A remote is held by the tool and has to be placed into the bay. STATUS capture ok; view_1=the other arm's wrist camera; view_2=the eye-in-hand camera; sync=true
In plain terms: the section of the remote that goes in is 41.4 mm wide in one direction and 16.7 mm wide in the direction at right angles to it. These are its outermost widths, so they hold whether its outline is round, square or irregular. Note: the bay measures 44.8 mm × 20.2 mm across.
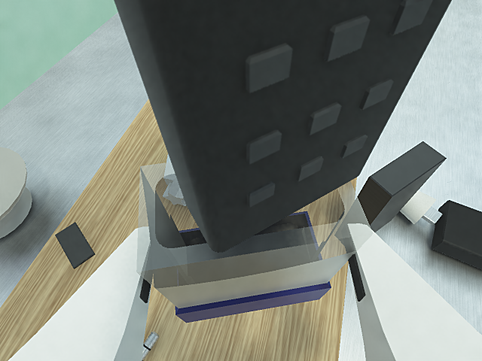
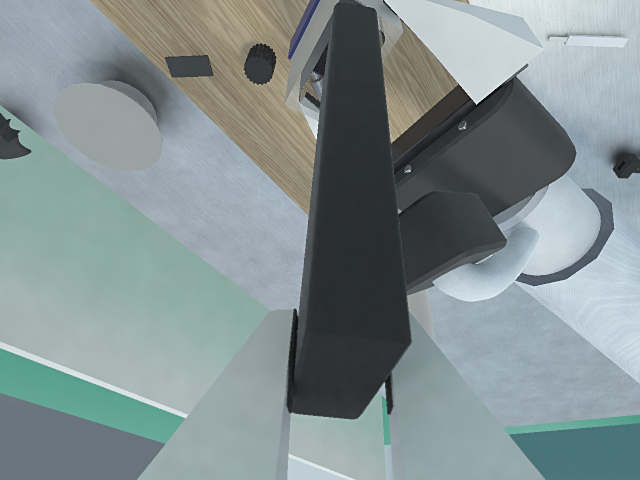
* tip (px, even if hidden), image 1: [275, 186]
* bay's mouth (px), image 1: [247, 197]
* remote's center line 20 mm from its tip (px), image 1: [283, 127]
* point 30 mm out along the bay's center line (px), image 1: [247, 104]
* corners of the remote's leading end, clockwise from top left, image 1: [187, 200], [319, 136], [358, 173], [217, 252]
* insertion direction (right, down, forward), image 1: [0.02, 0.54, 0.84]
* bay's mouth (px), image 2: [339, 71]
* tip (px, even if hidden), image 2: [346, 58]
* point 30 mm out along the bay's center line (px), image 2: [339, 109]
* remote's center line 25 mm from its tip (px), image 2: [345, 89]
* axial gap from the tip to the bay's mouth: 2.1 mm
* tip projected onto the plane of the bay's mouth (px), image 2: [346, 56]
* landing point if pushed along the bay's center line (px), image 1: [274, 191]

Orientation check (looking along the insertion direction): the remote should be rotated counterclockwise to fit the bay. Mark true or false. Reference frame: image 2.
False

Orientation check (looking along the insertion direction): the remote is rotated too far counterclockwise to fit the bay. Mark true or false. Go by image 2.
True

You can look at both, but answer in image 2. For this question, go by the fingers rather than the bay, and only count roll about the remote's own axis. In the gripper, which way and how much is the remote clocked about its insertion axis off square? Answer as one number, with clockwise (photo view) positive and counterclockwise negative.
10°

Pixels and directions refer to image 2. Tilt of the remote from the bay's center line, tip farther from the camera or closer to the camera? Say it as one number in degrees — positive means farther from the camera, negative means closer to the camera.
1

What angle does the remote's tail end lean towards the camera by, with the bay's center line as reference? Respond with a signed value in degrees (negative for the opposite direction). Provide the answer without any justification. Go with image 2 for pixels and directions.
1

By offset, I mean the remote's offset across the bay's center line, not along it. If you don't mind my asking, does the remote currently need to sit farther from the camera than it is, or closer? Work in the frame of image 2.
farther

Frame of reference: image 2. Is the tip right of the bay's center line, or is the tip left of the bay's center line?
right

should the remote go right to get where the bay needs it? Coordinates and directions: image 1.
no

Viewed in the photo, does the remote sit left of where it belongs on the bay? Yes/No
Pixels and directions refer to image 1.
No
